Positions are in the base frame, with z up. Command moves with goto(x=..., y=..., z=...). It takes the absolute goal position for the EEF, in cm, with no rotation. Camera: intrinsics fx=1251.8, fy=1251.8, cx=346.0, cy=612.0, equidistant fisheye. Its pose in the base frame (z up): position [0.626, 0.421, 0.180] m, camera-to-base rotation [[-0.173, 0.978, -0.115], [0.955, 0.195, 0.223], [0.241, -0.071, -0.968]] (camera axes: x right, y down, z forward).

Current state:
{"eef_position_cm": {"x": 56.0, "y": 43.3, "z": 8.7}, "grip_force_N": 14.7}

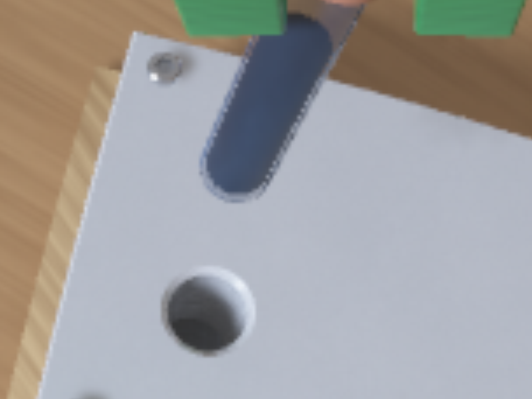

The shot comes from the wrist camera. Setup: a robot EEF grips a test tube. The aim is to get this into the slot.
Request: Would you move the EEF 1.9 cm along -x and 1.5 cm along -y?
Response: goto(x=54.1, y=41.8, z=8.7)
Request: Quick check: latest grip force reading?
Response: 14.7 N
